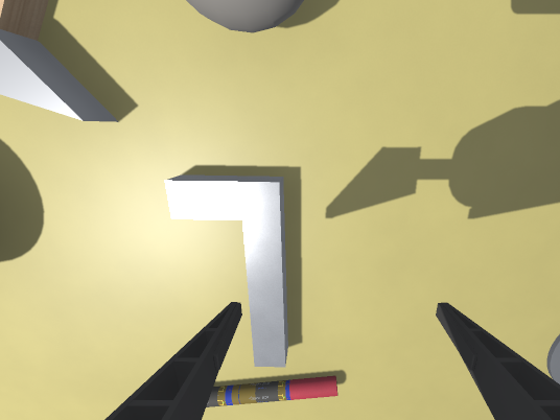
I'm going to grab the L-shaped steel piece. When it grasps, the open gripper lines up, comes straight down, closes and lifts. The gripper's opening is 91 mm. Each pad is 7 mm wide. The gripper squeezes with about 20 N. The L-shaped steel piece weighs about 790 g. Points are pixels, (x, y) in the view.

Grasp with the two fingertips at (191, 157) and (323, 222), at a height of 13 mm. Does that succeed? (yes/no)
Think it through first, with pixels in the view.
Way in: clear.
The fingers overlap it by 10 mm from their tips.
They meet a corner or a slope.
That's too steep for friction to hold.
Answer: no
